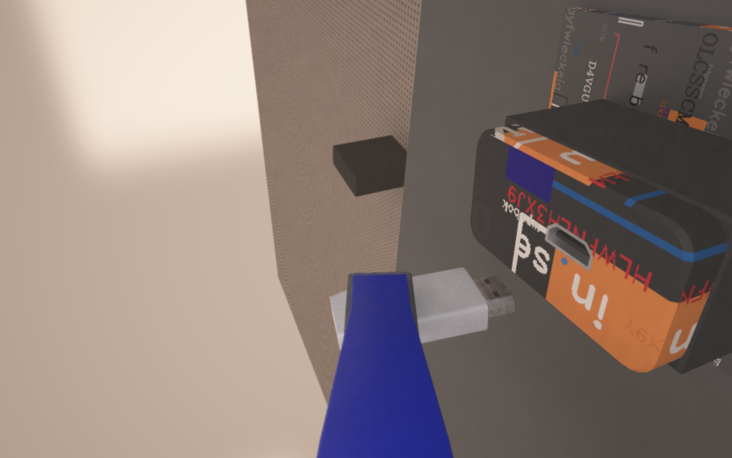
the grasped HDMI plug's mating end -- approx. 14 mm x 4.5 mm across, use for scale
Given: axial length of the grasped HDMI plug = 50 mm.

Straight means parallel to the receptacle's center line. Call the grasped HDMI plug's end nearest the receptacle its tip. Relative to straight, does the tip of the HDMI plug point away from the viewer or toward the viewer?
toward
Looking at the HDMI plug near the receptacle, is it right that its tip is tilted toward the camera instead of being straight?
Yes
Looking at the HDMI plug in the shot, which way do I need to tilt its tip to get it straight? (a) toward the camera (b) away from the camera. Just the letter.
b
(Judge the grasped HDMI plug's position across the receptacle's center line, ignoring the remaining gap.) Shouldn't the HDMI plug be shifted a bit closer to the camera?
Yes
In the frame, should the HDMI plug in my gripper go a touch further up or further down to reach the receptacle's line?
up
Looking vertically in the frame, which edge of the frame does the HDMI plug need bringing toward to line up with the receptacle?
The top edge
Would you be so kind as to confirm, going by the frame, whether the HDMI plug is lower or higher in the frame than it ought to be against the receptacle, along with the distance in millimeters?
Lower, 7.2 mm
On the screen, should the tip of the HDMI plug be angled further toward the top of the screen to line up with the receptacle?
Yes
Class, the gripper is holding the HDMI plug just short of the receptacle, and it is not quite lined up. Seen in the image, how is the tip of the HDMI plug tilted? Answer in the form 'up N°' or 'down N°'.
down 5°
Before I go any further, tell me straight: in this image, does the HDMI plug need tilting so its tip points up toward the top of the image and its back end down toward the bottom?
Yes
